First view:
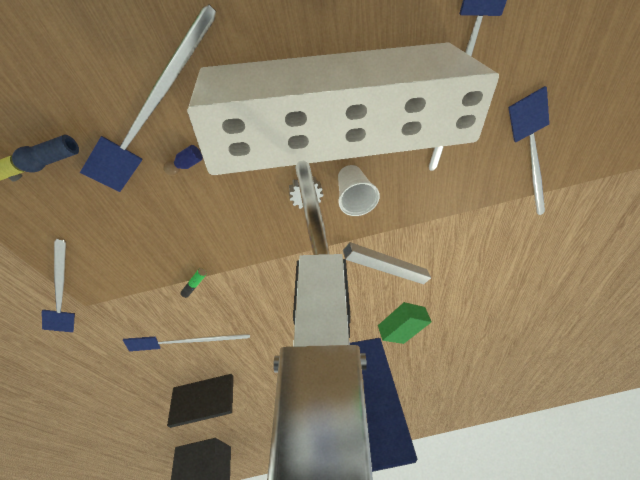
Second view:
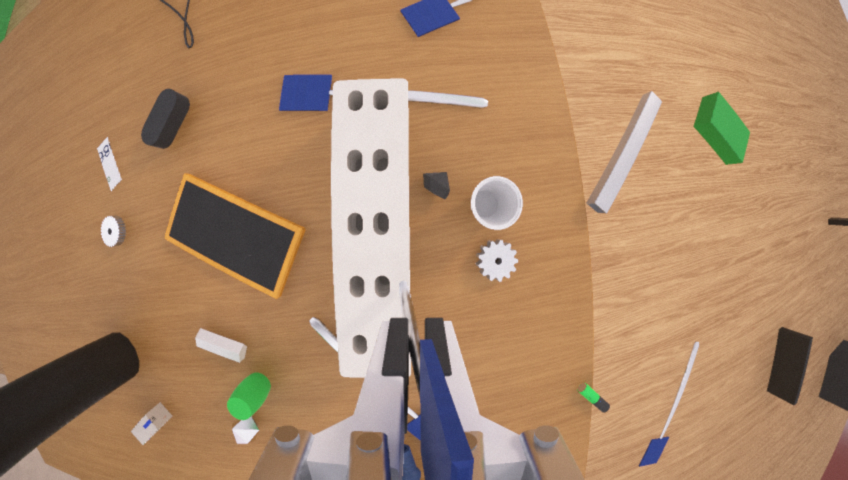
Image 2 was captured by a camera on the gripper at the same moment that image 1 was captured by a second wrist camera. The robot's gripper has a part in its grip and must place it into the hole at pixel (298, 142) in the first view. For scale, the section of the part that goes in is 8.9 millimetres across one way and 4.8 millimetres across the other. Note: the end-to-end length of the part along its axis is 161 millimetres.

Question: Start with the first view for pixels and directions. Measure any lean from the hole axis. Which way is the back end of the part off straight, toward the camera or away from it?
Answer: Away from the camera, by 2°.
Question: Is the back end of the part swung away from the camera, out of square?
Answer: Yes
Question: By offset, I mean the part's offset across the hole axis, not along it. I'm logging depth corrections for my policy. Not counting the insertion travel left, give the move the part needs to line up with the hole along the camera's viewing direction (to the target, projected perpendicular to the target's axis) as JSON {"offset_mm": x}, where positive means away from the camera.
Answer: {"offset_mm": -11.8}
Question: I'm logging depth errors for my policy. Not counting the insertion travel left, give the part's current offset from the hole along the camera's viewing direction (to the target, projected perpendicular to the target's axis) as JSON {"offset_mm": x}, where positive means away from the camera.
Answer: {"offset_mm": 11.8}
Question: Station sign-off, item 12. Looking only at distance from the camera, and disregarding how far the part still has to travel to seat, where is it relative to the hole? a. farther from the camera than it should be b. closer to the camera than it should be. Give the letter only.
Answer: a
